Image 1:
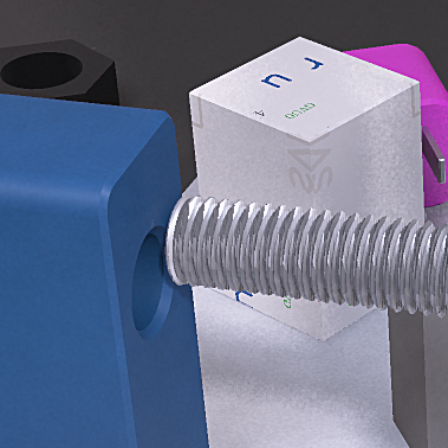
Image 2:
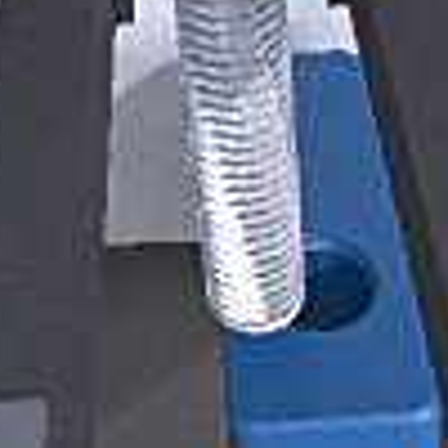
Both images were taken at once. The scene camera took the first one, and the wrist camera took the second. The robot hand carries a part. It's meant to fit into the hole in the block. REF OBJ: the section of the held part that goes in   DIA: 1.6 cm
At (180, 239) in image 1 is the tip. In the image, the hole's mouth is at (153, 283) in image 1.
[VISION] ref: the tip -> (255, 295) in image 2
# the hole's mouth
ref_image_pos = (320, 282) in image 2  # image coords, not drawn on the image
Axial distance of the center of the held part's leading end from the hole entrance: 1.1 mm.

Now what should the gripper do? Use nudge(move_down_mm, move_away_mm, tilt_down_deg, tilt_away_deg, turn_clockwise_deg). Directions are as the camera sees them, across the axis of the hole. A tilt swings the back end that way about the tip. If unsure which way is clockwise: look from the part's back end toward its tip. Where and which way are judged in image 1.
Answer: nudge(7.9, -7.6, 0, 0, 0)
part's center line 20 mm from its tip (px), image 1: (291, 252)
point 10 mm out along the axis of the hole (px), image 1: (209, 289)
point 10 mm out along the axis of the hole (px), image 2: (318, 239)
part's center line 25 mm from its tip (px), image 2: (245, 181)
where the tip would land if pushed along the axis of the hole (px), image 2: (256, 299)
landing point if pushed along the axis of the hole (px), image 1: (174, 238)
